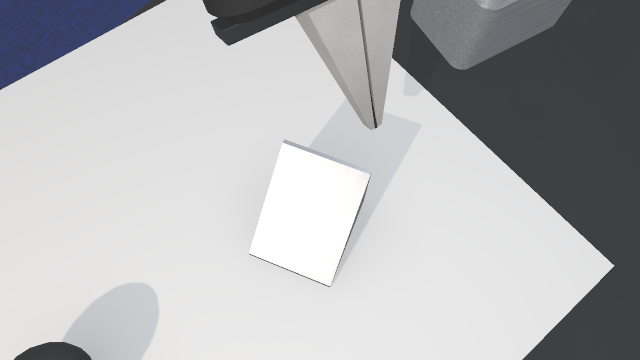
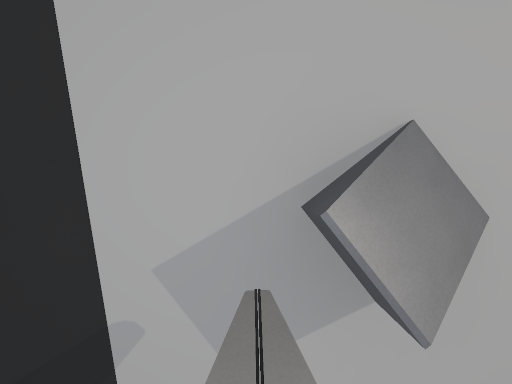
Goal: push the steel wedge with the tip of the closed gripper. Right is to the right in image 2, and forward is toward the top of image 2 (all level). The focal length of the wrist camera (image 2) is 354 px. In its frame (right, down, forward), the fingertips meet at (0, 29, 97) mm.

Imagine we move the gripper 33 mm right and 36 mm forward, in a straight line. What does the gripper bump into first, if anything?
The steel wedge

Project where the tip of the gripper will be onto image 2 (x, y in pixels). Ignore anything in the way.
(380, 166)

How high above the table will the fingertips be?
31 mm

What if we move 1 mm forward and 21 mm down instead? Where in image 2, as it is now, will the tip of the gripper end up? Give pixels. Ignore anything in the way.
(257, 274)
